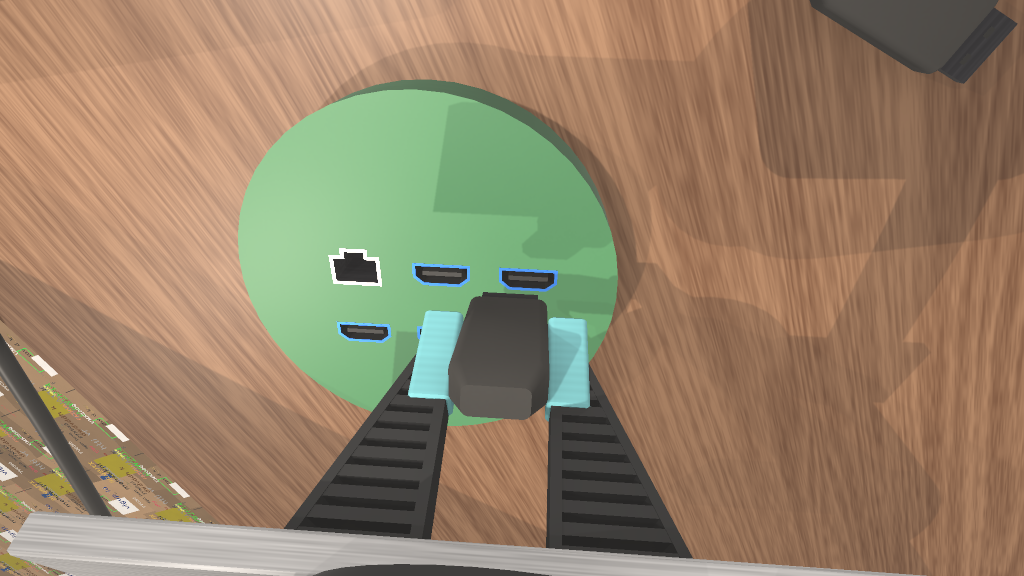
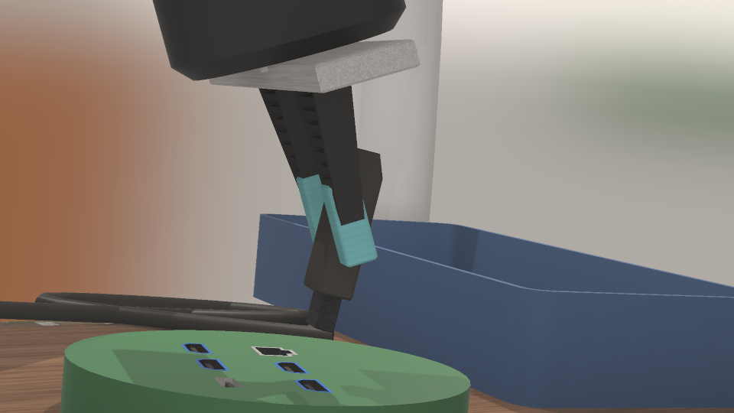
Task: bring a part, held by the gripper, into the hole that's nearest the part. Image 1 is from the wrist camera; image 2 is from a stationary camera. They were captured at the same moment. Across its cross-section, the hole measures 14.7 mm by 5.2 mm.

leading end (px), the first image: (510, 301)
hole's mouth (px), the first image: (527, 280)
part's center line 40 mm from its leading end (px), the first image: (498, 382)
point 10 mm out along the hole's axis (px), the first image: (526, 298)
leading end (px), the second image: (318, 326)
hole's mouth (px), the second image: (311, 385)
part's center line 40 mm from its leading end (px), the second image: (356, 174)
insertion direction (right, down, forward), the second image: [-0.09, 0.99, 0.07]
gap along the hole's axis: 1.43 cm
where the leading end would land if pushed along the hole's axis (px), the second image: (313, 382)
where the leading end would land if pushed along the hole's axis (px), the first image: (513, 274)
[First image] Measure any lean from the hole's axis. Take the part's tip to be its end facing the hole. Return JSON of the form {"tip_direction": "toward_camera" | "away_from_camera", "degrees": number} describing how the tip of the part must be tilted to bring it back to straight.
{"tip_direction": "toward_camera", "degrees": 10}
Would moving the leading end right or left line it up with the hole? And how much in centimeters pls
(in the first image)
right, 0.43 cm
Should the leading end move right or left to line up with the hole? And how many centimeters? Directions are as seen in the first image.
right, 0.43 cm
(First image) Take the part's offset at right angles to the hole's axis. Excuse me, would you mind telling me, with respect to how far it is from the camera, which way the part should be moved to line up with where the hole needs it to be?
Farther from the camera
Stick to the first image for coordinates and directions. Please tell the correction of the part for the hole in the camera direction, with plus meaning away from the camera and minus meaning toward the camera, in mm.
+1.3 mm
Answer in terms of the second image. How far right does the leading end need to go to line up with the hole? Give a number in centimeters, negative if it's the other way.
-0.04
